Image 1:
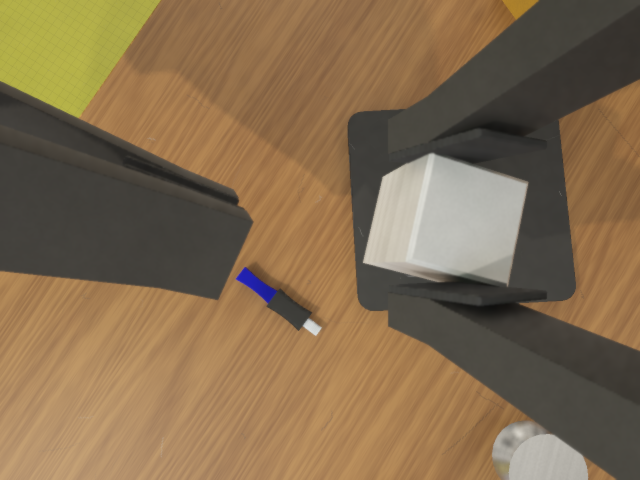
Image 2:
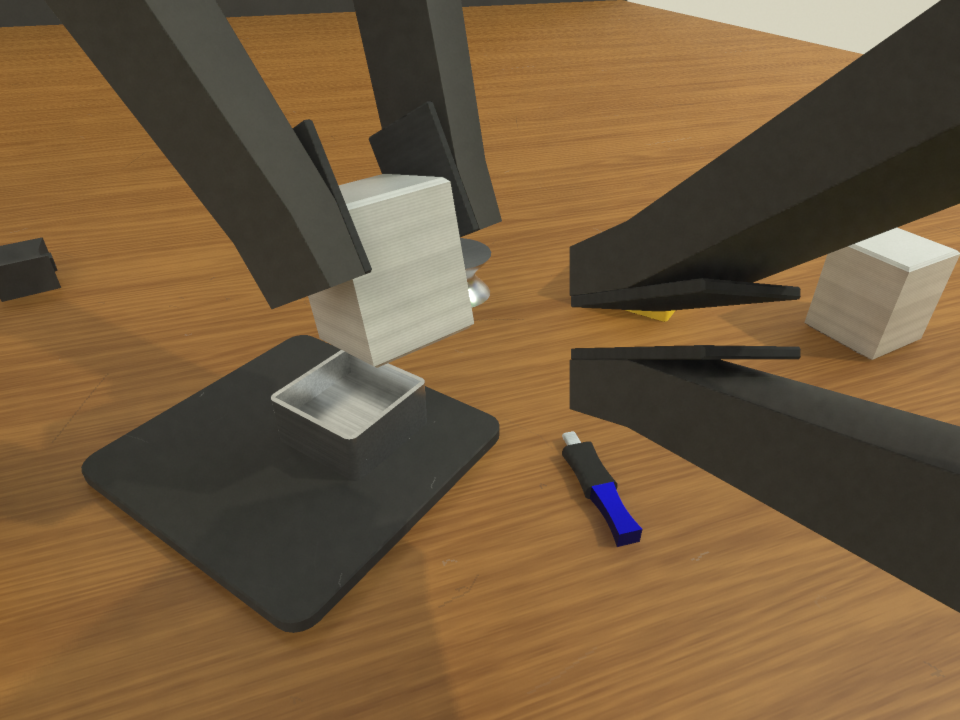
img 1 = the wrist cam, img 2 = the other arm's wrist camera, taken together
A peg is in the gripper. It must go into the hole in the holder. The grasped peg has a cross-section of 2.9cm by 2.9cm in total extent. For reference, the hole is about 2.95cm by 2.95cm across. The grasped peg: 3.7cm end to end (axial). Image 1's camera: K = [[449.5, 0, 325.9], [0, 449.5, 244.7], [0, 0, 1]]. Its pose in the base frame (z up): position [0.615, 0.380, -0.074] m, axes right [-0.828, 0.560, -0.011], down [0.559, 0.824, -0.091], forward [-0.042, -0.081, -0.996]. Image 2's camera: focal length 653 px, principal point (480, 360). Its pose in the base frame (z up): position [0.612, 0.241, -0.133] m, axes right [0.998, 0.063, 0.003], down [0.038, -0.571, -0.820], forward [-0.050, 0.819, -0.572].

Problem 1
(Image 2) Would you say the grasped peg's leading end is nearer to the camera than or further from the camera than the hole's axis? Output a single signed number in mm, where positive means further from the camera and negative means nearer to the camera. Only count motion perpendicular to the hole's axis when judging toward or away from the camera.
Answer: -13
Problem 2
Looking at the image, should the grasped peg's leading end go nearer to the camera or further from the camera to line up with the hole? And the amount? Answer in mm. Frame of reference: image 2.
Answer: 13 mm further
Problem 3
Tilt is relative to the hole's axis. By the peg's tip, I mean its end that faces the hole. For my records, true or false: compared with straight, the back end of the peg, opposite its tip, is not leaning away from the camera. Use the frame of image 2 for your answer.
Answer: False
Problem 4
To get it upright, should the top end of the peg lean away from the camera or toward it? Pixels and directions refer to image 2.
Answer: toward
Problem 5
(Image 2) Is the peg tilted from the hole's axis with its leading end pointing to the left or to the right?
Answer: Right
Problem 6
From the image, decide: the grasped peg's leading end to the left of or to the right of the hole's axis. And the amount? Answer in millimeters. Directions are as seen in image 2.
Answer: 14 mm right
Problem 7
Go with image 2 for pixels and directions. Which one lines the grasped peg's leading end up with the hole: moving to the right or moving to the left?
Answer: Left
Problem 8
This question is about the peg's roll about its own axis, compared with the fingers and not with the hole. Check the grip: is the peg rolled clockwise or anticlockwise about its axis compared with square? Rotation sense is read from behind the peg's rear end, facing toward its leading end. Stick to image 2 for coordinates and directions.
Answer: Clockwise
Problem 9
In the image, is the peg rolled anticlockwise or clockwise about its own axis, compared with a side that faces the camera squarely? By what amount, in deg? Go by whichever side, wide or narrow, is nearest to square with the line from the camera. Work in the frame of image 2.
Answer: 26.7° anticlockwise
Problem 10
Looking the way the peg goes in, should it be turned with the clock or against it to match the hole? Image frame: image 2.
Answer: Against it
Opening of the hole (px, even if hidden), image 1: (449, 232)
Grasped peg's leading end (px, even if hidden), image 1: (412, 230)
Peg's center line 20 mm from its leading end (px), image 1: (439, 225)
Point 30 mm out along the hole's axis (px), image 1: (473, 221)
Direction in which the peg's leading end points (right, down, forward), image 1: [-0.22, 0.04, 0.97]
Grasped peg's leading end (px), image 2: (396, 335)
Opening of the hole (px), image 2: (349, 389)
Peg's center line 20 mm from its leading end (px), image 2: (379, 260)
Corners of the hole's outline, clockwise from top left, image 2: (274, 397), (347, 349), (420, 381), (350, 436)
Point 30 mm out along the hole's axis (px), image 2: (336, 298)
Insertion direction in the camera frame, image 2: [0.00, 0.82, 0.57]
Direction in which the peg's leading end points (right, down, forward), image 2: [0.15, 0.90, 0.41]
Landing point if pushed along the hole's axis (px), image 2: (402, 410)
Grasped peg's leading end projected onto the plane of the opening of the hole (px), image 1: (400, 238)
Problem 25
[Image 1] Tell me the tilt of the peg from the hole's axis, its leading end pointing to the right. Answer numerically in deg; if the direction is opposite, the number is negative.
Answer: -13.2
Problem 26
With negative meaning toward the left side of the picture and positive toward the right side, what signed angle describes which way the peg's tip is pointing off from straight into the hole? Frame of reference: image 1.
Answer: -13.2°
